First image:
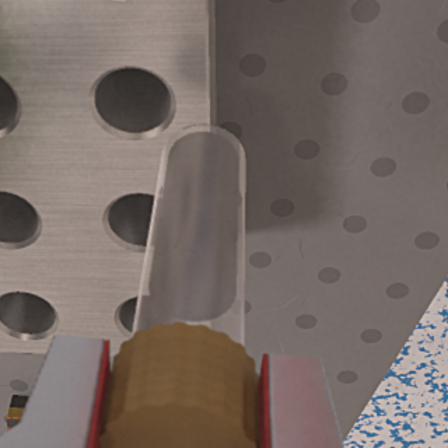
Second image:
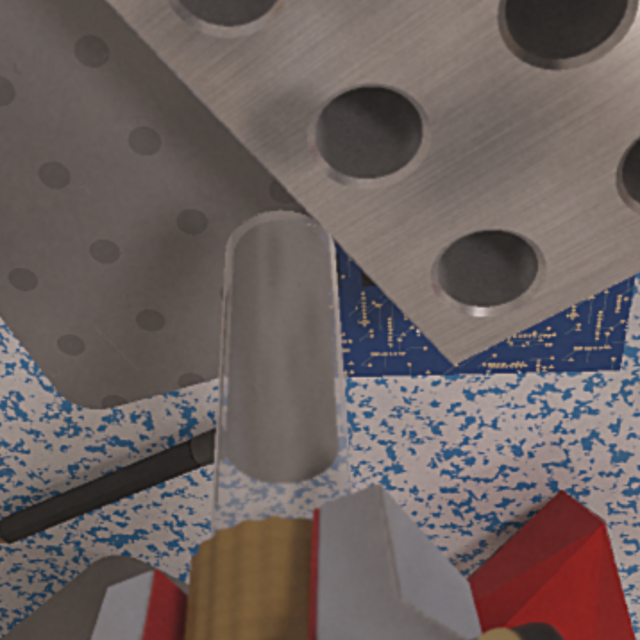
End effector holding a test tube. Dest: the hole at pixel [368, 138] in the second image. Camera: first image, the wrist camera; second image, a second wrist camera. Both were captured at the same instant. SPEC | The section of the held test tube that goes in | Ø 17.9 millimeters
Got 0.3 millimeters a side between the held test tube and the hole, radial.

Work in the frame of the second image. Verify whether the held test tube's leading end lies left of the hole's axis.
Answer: yes

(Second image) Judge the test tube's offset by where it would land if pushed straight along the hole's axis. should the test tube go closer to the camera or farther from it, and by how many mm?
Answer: closer to the camera, 9.8 mm

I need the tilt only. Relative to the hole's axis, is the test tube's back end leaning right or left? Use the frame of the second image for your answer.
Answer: right

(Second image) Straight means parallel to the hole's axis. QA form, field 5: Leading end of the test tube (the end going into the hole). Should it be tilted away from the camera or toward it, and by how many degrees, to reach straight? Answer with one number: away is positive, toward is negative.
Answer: 2.2°

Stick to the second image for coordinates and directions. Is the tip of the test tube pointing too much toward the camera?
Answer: Yes

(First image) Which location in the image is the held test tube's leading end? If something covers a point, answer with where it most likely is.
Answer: (203, 157)

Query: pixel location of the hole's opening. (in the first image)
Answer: (132, 104)

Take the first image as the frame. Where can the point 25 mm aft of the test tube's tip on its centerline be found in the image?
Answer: (197, 229)

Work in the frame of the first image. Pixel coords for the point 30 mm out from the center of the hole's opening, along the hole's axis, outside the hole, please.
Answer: (116, 183)

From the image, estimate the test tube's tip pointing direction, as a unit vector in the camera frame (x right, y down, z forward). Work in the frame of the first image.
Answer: [0.13, -0.53, 0.84]

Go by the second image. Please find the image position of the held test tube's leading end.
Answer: (280, 249)

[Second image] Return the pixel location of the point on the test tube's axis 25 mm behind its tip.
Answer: (281, 359)

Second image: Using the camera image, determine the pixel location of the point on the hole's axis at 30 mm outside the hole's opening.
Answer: (374, 243)

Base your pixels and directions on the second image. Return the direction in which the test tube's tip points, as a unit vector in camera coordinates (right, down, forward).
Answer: [0.05, -0.65, 0.76]

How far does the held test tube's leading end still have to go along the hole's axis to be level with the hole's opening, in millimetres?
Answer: 19.0 mm

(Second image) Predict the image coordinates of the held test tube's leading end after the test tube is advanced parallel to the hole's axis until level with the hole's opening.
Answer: (284, 185)

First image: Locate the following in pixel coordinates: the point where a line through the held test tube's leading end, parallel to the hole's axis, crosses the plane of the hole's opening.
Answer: (206, 108)

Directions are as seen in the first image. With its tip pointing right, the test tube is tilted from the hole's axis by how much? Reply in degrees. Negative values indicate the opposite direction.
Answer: 1.2
